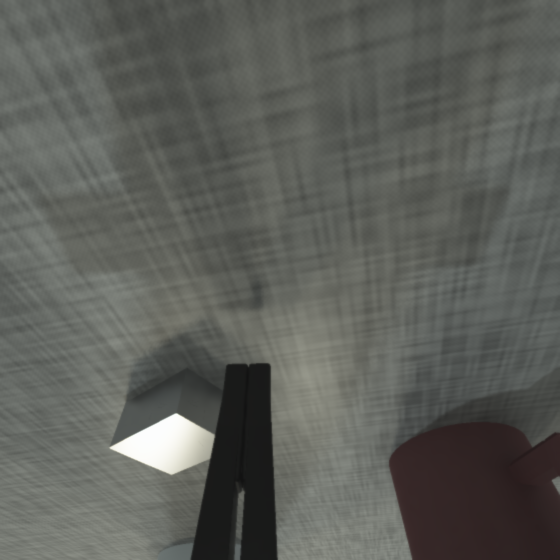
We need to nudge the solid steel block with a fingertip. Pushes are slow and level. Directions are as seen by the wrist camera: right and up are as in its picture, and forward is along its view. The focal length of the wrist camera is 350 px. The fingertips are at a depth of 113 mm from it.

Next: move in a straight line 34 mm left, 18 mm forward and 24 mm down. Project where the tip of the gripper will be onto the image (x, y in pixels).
(162, 421)

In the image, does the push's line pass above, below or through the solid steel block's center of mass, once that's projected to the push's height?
Above it

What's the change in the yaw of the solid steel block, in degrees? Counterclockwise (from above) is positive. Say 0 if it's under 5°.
35
